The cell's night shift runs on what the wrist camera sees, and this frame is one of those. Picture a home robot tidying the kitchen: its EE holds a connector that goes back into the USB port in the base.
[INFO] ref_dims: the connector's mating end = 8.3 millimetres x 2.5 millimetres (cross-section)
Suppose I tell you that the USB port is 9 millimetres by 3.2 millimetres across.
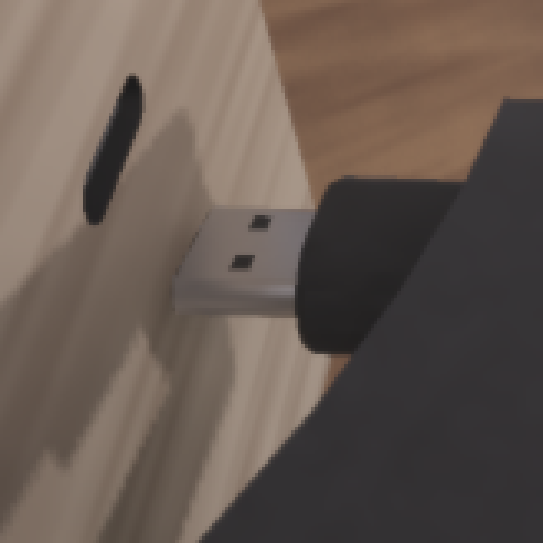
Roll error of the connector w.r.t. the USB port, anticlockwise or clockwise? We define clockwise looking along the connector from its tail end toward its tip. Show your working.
Across its tip, its midline runs from (190, 240) to (197, 275)
Matched to the USB port, that would run from (188, 244) to (198, 271)
So it's rolled about 15° clockwise
Final answer: Clockwise

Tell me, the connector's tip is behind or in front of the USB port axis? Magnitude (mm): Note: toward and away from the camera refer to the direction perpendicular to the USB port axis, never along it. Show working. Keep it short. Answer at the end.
Tip at (193, 258), USB port at (114, 147)
Gap along the axis ≈ 1.0 mm
Pushed straight in, it lands at (175, 257)
Its miss has a component of 67.7 px away from the viewer
Scale that way ≈ 7.12 px/mm
Offset = 67.7 / 7.12 = 9.5 mm
Final answer: Behind, 9.5 mm

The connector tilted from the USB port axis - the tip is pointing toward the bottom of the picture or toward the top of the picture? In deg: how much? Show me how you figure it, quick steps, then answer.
Tip at (193, 258)
10 mm back along its center line: (375, 264)
If it were straight, that would be at (375, 264)
The difference has a component of 0.0 px toward the top of the picture
At about 17.79 px/mm, that's 0.0 / 17.79 = 0.0 mm
Its tail end leans asin(0.0 / 10) = 0° that way
Final answer: 0°

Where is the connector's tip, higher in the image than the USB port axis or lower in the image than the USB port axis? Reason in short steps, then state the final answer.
Tip at (193, 258), USB port at (114, 147)
Gap along the axis ≈ 1.0 mm
Pushed straight in, it lands at (175, 257)
Its miss has a component of 106.9 px toward the bottom of the picture
Scale that way ≈ 18.97 px/mm
Offset = 106.9 / 18.97 = 5.6 mm
Final answer: Lower

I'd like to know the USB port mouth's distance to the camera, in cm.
8.1 cm

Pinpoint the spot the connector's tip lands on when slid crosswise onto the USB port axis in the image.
(135, 148)
